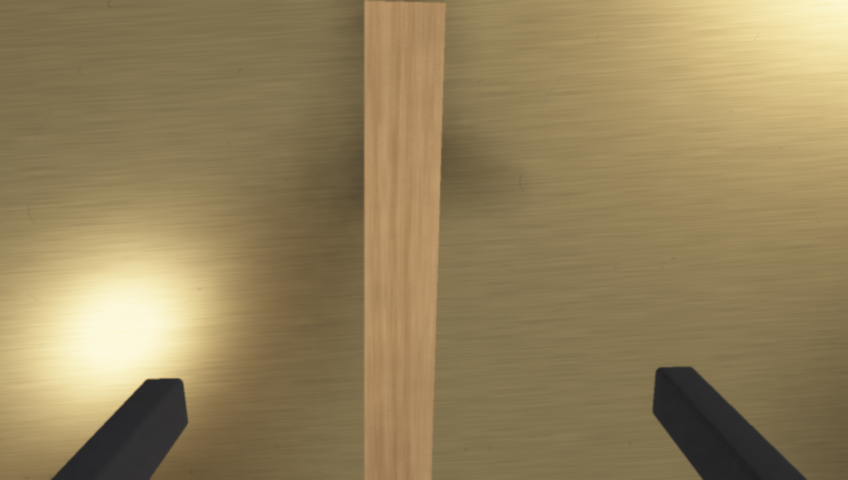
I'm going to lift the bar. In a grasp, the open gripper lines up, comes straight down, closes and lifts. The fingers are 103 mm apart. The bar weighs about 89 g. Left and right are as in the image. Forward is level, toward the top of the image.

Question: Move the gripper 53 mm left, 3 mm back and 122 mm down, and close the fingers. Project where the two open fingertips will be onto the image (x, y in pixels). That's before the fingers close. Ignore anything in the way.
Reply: (169, 264) and (415, 259)

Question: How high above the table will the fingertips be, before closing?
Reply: 12 mm

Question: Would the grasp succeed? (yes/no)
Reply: no
